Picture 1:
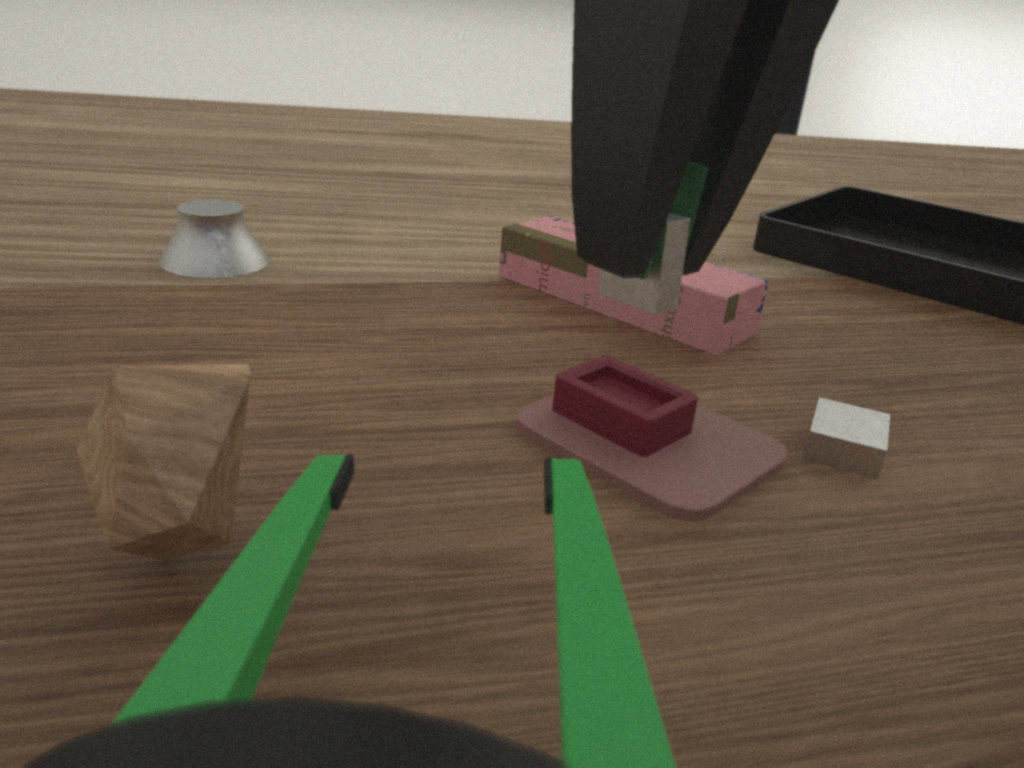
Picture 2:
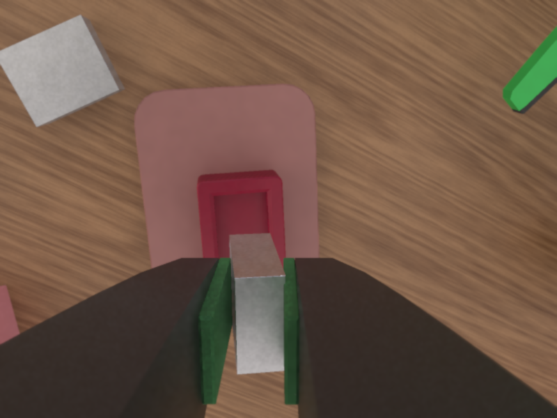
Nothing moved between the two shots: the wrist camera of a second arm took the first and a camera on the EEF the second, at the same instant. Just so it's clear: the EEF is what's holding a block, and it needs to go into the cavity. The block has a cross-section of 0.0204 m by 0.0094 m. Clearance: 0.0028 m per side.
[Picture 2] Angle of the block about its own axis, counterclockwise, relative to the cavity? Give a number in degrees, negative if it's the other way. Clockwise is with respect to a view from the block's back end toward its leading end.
-3
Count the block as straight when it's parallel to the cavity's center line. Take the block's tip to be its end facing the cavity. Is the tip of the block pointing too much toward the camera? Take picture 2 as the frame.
Yes
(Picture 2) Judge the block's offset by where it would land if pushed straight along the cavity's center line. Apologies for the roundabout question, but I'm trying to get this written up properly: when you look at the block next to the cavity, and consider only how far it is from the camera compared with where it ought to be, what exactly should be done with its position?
Move it closer to the camera
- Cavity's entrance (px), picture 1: (626, 384)
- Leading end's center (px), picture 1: (636, 300)
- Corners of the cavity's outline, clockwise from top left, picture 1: (574, 375), (607, 362), (679, 394), (647, 409)
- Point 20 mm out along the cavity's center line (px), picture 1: (636, 319)
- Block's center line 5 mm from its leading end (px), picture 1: (639, 283)
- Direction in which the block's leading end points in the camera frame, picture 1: [-0.05, 0.90, 0.42]
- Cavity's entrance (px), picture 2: (243, 239)
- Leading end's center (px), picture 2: (250, 274)
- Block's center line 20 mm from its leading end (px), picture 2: (258, 315)
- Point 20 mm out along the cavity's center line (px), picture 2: (249, 263)
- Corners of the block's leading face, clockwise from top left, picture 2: (229, 234), (269, 233), (270, 312), (231, 314)
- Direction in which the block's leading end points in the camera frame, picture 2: [-0.13, -0.28, 0.95]
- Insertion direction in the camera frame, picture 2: [-0.13, -0.25, 0.96]
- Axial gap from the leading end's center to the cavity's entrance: 25.2 mm
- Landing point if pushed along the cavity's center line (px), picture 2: (243, 242)
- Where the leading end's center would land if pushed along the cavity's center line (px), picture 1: (624, 383)
